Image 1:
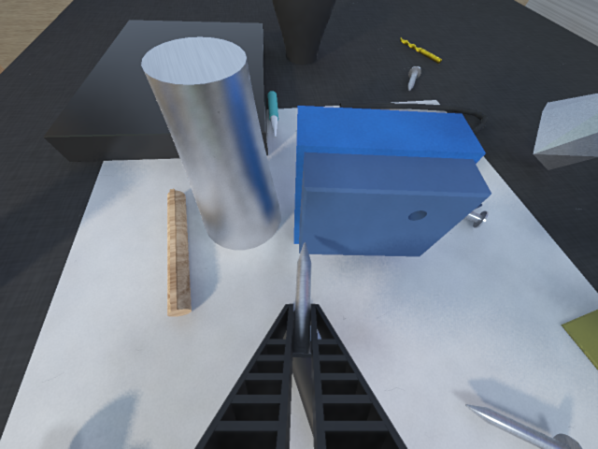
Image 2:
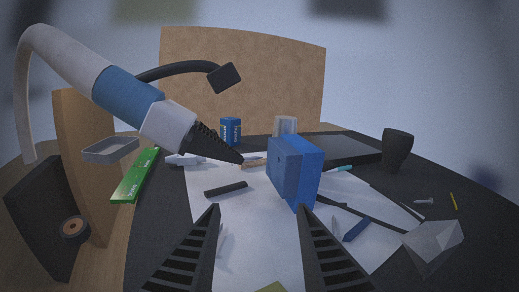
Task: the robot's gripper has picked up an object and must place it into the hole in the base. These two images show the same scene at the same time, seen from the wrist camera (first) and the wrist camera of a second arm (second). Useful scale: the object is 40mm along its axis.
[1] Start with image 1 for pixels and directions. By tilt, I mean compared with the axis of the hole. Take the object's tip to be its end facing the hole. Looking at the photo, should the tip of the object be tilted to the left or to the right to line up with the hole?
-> To the left.
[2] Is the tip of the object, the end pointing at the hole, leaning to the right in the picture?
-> Yes
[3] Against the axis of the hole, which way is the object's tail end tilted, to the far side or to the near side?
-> Far side
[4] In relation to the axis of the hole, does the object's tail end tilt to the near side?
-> No
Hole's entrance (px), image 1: (417, 215)
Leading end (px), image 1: (305, 242)
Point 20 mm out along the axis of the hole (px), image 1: (433, 266)
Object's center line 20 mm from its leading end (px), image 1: (303, 293)
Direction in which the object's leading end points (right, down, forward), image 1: [0.04, -0.90, 0.44]
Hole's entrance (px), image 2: (278, 159)
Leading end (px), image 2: (262, 157)
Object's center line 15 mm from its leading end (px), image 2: (251, 158)
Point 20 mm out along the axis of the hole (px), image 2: (260, 160)
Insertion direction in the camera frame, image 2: [0.97, -0.02, 0.25]
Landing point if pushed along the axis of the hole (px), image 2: (266, 157)
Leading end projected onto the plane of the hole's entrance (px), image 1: (304, 231)
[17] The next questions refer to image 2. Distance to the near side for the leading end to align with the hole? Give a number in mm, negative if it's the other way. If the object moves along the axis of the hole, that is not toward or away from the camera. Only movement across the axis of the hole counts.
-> 42.8
